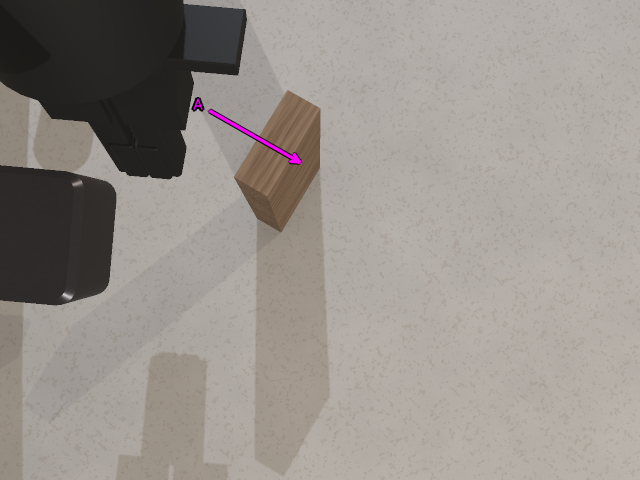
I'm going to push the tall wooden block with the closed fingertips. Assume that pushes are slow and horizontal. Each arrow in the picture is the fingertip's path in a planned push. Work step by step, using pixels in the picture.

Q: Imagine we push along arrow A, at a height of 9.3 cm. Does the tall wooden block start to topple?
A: Center of mass: (283, 171)
Path: (210, 111) to (299, 161)
The push is 9.3 cm up, and the edge of the base is 0.8 cm past the center of mass.
Tipping takes table friction over about 0.1, and most tables have more.
Answer: Yes.
